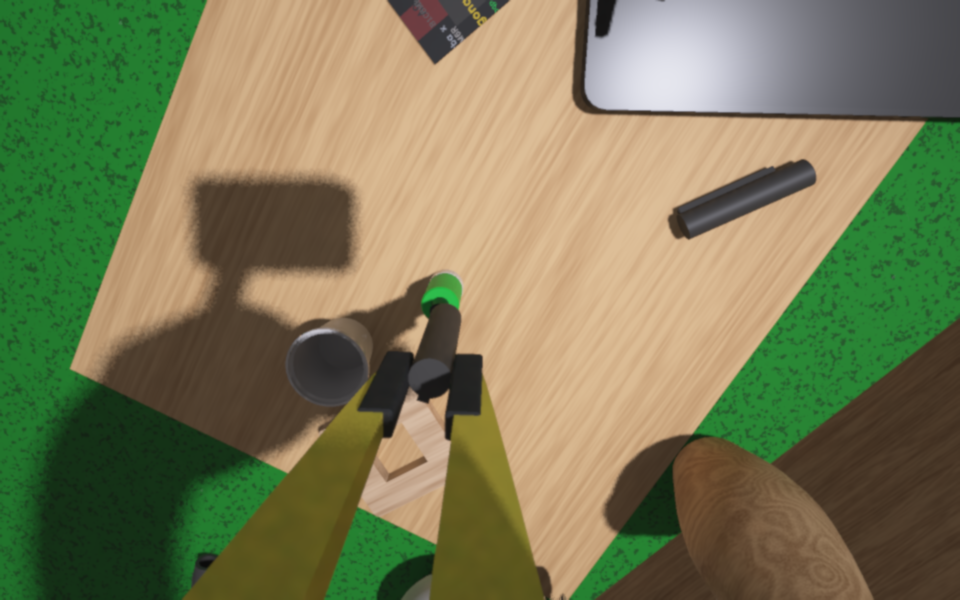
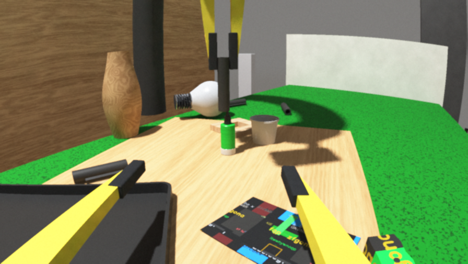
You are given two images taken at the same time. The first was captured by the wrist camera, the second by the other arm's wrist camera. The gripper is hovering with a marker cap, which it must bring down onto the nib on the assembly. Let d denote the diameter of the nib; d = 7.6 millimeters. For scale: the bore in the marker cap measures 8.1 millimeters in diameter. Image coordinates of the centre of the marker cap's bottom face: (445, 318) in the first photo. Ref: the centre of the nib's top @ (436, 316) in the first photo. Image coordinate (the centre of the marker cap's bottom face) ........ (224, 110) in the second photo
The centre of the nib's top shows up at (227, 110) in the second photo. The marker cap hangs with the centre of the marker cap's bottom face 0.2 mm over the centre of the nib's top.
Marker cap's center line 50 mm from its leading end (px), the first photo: (431, 372)
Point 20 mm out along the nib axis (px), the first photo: (430, 334)
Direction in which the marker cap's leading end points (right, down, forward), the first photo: [0.02, -0.26, 0.97]
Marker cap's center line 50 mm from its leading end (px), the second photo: (223, 61)
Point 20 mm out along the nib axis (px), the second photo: (227, 91)
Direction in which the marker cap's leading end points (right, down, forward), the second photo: [0.01, 0.95, 0.30]
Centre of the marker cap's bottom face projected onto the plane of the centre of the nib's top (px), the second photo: (224, 110)
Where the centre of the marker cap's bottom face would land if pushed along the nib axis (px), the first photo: (445, 318)
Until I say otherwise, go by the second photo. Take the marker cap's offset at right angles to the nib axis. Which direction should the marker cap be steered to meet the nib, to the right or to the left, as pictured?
It should be steered to the right.
